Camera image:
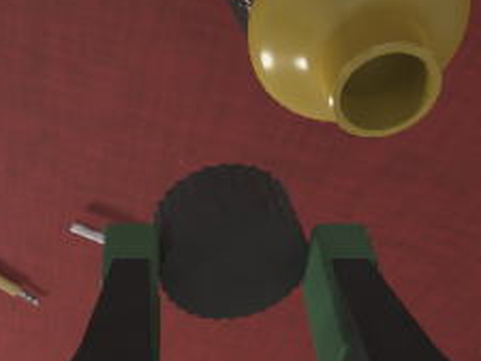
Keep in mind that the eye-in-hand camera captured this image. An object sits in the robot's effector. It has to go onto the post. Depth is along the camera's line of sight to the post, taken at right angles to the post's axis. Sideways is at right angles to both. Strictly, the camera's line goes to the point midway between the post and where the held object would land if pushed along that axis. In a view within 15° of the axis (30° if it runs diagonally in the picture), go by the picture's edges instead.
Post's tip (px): (385, 93)
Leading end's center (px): (221, 220)
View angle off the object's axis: 42.4°
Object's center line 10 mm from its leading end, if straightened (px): (226, 258)
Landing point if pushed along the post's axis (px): (217, 180)
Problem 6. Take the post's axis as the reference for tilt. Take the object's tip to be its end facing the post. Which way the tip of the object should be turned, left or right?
It should be turned to the right.
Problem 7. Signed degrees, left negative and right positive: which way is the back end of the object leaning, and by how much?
+5.9°
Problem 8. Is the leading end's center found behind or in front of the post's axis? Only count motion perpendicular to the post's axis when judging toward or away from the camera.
Behind
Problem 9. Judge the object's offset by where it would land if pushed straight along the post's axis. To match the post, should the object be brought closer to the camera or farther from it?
Closer
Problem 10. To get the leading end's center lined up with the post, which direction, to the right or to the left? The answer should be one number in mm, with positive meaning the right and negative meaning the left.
34.1
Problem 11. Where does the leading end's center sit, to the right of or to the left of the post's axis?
Left
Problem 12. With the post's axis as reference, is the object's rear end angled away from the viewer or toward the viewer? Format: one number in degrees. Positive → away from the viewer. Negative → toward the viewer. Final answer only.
-0.4
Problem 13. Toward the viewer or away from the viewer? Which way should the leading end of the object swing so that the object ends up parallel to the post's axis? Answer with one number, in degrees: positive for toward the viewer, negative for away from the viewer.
0.4
